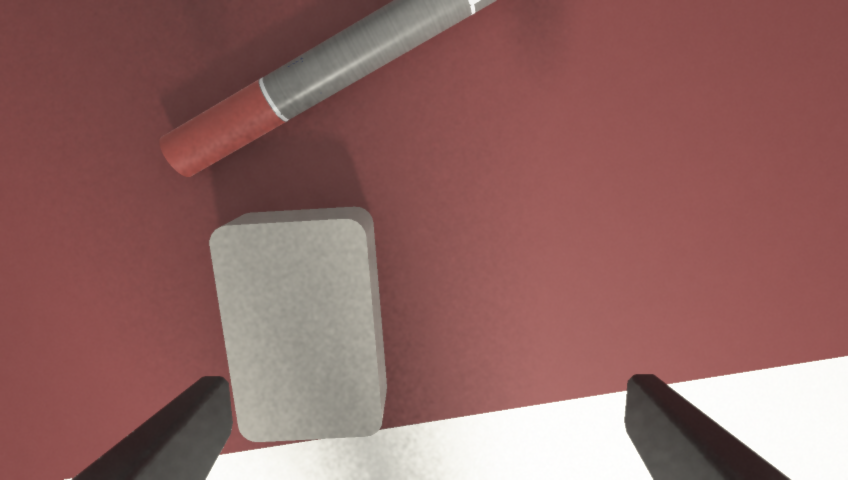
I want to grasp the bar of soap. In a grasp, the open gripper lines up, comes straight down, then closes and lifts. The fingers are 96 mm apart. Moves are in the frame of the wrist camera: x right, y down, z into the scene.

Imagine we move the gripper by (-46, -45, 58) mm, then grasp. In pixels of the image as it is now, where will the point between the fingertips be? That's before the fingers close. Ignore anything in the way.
(297, 223)

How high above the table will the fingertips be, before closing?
12 mm

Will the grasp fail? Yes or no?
No

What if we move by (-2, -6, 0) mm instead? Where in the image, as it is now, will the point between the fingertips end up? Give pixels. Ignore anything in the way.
(420, 376)

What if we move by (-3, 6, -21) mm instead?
(415, 465)

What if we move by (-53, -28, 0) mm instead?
(210, 288)
